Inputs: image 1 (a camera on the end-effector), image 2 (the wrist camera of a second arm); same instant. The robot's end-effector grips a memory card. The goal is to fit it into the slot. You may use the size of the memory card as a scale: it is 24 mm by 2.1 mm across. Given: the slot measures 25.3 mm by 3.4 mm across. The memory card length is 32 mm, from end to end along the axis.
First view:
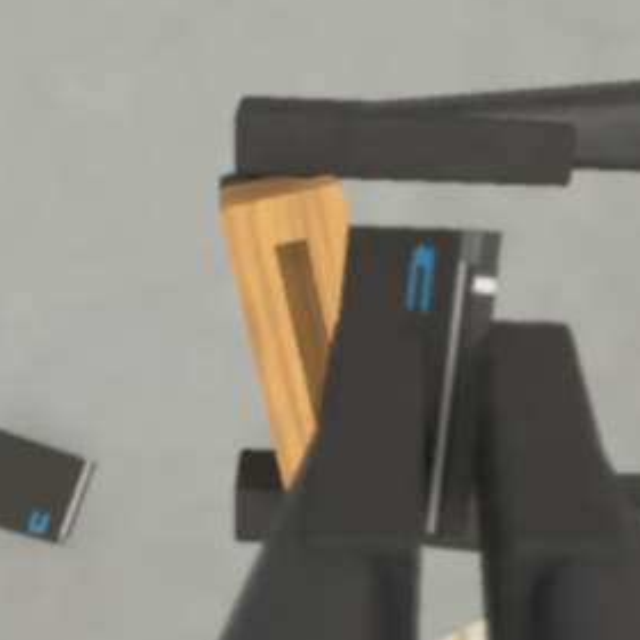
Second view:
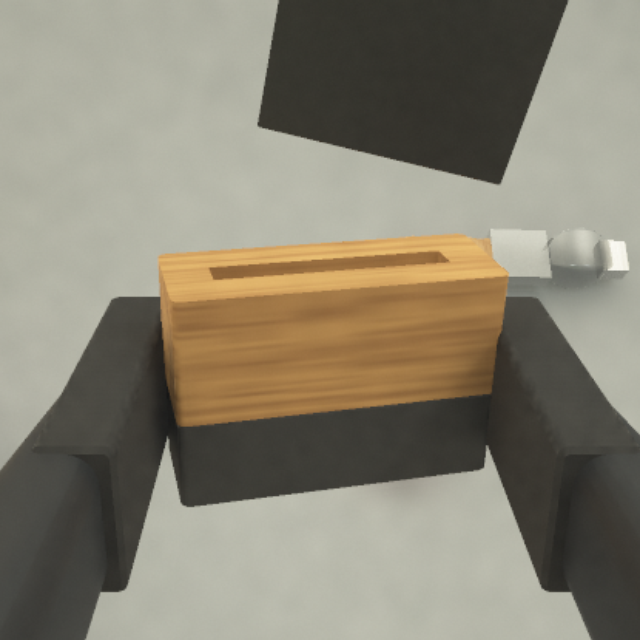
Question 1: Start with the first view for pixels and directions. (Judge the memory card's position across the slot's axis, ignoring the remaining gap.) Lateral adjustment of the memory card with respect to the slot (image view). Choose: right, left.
Left

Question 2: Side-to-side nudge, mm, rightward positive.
-3 mm

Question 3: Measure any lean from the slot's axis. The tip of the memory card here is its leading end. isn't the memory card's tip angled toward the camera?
no

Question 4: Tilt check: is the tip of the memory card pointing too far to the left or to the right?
left

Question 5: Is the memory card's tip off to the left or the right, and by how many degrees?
The left, 15°

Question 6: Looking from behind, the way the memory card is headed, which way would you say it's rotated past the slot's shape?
Clockwise.

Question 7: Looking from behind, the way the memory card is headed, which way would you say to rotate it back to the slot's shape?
Counterclockwise.

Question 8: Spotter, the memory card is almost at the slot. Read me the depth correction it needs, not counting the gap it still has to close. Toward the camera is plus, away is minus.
-4 mm

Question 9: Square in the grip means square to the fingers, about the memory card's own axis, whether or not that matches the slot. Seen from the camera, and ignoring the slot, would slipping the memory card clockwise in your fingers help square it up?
No

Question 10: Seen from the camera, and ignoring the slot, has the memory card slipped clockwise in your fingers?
Yes

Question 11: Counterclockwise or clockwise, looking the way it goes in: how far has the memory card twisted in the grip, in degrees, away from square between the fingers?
clockwise, 5 degrees
